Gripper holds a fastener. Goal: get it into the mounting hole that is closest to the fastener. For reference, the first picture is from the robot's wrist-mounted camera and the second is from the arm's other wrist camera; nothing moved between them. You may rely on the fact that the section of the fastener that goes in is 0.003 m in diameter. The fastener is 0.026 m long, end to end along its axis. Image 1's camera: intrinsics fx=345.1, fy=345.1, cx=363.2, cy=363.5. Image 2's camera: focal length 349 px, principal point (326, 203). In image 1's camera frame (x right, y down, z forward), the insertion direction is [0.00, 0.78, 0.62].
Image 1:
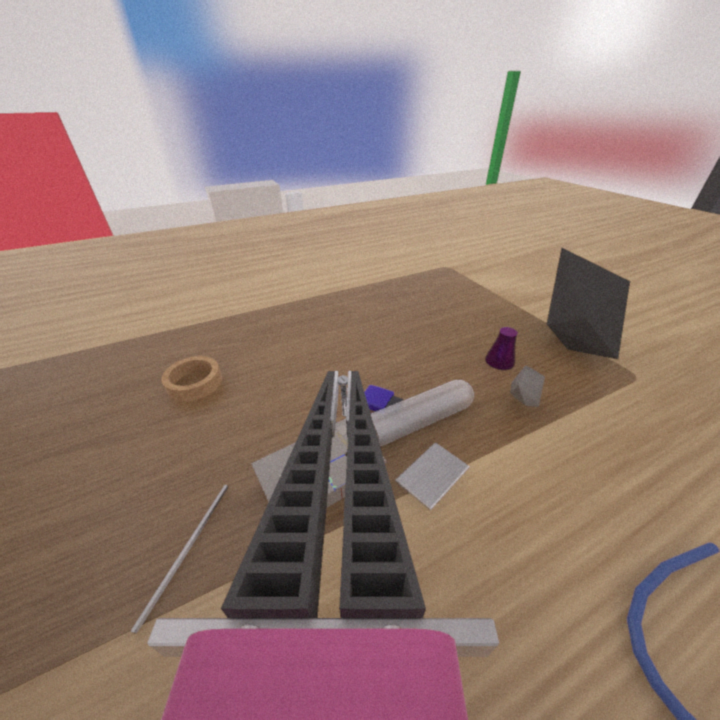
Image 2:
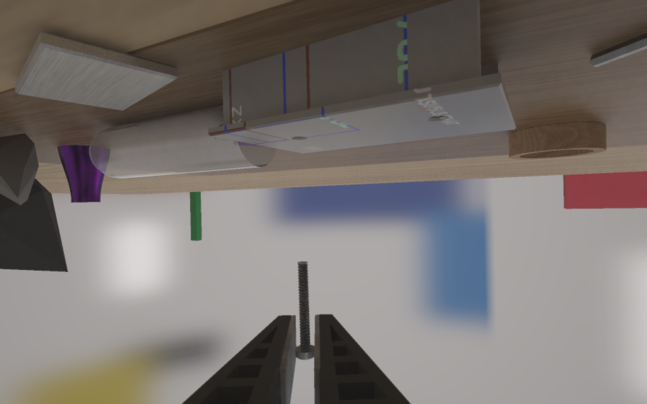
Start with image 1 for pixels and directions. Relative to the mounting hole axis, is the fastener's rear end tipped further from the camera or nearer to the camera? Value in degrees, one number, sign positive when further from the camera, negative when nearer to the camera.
0

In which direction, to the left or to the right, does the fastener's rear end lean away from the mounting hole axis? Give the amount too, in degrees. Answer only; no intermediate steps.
0 deg
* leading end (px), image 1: (345, 414)
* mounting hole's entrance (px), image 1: (347, 453)
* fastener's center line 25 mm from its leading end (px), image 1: (343, 380)
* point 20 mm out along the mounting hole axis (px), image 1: (346, 431)
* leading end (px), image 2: (302, 262)
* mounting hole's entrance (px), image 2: (299, 138)
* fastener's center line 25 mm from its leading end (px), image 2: (305, 352)
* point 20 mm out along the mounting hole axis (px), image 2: (301, 210)
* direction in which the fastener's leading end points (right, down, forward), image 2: [-0.03, -1.00, 0.00]
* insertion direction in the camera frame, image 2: [-0.02, -1.00, 0.00]
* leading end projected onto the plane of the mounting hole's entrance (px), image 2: (299, 138)
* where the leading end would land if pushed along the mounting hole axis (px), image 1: (347, 453)
